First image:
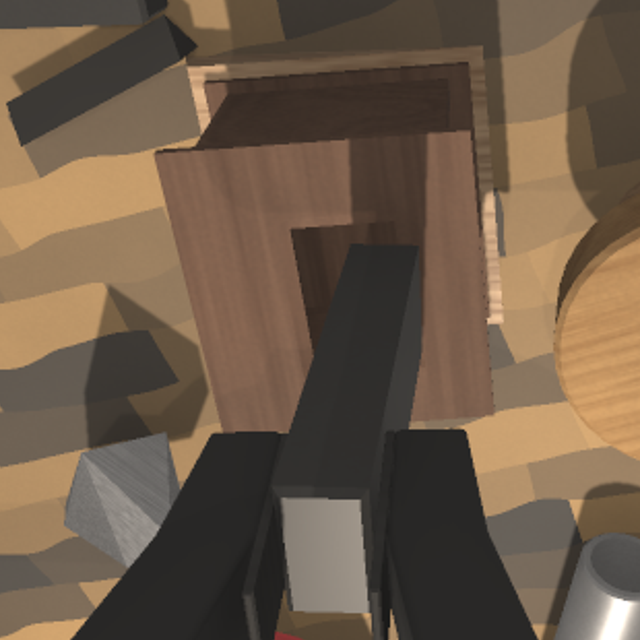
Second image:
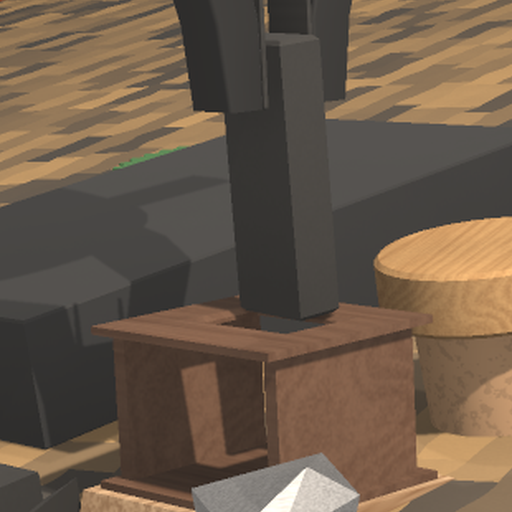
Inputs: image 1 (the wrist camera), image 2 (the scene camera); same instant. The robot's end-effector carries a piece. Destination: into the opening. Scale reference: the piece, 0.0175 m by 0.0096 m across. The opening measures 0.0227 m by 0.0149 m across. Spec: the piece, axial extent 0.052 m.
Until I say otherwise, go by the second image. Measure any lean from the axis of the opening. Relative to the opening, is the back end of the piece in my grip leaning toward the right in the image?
No

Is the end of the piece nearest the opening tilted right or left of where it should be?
right

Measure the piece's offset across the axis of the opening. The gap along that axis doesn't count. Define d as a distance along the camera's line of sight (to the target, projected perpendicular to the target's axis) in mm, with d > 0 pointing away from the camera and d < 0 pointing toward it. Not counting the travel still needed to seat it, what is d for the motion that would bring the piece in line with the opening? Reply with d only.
-3.9

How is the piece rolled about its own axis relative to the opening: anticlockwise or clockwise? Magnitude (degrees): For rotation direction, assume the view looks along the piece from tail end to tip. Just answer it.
clockwise, 4 deg

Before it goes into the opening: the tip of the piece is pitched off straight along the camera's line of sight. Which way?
Away from the lens

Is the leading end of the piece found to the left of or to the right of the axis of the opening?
right

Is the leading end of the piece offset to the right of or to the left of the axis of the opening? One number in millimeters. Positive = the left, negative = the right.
-3.6
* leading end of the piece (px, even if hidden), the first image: (388, 294)
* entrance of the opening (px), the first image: (352, 297)
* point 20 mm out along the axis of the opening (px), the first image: (338, 374)
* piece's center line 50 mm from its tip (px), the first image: (328, 544)
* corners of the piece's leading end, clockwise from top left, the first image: (357, 246), (413, 247), (417, 340), (364, 339)
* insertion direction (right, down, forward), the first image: [-0.04, -0.49, 0.87]
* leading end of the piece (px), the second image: (289, 311)
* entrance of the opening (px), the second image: (270, 318)
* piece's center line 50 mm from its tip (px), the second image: (268, 46)
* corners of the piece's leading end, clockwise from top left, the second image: (246, 310), (278, 301), (333, 312), (301, 321)
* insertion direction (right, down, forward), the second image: [0.05, 0.98, 0.20]
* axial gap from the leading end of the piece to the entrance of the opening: 0.6 mm
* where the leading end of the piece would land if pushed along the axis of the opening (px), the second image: (289, 314)
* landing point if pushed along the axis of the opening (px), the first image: (388, 292)

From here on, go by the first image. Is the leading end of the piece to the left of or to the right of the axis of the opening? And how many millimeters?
right, 5.0 mm

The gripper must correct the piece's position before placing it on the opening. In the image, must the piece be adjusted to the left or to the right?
To the left
